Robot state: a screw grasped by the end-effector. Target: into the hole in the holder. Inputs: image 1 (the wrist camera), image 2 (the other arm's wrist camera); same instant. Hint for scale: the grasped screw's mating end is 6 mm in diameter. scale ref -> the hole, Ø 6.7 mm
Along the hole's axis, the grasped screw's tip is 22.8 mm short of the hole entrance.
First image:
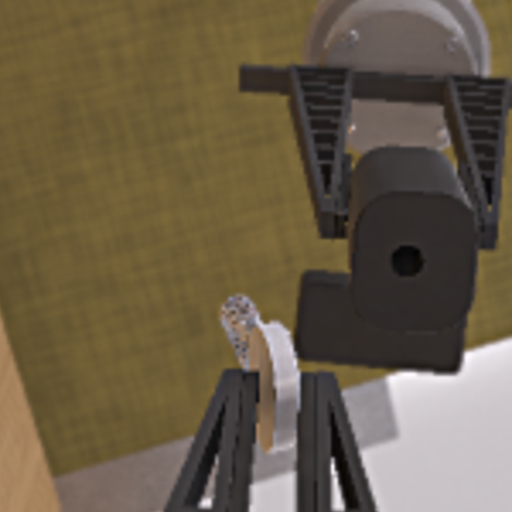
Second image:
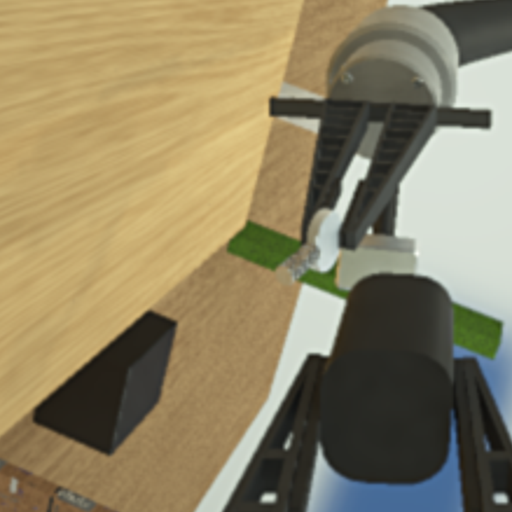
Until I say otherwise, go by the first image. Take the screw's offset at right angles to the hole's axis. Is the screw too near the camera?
Yes
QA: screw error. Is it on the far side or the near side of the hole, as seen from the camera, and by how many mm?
Near side, 2.2 mm
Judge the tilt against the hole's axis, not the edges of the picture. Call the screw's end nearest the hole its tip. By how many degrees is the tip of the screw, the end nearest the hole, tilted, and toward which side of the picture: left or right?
21° to the left
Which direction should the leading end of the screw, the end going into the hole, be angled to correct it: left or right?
right
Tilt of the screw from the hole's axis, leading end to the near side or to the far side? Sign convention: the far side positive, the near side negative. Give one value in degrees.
-7
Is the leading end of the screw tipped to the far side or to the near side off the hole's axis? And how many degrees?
near side, 7°
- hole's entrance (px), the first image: (407, 261)
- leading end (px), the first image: (236, 310)
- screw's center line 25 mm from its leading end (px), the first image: (282, 407)
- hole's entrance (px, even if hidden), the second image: (391, 332)
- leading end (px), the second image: (283, 276)
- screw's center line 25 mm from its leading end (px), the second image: (333, 233)
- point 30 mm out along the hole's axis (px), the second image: (401, 269)
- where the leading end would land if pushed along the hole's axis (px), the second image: (258, 325)
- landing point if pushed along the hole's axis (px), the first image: (247, 252)
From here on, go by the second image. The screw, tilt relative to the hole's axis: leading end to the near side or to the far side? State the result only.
far side
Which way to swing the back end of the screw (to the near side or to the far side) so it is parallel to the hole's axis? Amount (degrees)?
far side, 11°
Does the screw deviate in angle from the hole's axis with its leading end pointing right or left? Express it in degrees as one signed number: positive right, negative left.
-19
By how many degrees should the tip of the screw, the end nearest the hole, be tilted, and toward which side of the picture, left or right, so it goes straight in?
19° to the right
